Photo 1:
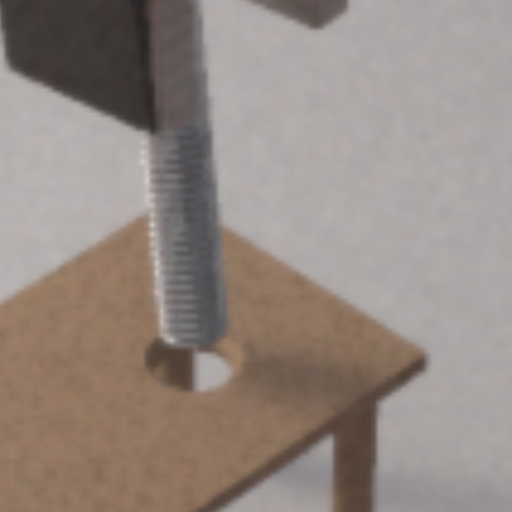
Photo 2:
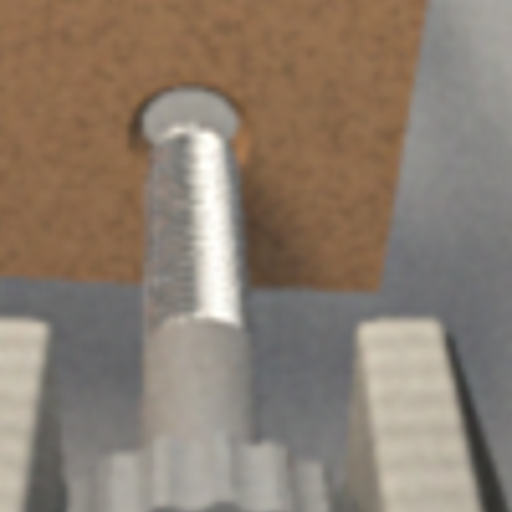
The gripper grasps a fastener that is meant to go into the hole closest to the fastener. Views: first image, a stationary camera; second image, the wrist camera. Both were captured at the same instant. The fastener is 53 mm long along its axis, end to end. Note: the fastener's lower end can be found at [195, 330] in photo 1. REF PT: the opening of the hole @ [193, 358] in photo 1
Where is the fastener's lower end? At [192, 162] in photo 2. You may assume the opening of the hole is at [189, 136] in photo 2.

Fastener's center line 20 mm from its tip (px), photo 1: [180, 175]
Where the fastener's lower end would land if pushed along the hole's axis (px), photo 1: [195, 357]
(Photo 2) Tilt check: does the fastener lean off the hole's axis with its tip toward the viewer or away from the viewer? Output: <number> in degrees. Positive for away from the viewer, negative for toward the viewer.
7
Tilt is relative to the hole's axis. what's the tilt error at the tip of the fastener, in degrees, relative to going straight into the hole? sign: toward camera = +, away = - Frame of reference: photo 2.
-7°
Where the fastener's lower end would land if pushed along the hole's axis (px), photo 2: [192, 136]
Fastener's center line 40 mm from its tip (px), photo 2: [201, 472]
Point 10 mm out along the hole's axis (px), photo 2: [189, 206]
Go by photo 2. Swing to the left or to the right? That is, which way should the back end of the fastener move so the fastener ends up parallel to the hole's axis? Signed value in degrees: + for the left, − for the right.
1
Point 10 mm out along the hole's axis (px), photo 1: [193, 288]
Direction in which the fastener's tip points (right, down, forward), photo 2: [-0.02, -0.32, 0.95]
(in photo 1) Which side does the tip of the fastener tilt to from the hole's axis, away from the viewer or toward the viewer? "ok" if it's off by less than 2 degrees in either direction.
Toward
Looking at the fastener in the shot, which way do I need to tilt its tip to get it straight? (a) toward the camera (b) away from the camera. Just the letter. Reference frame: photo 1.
b
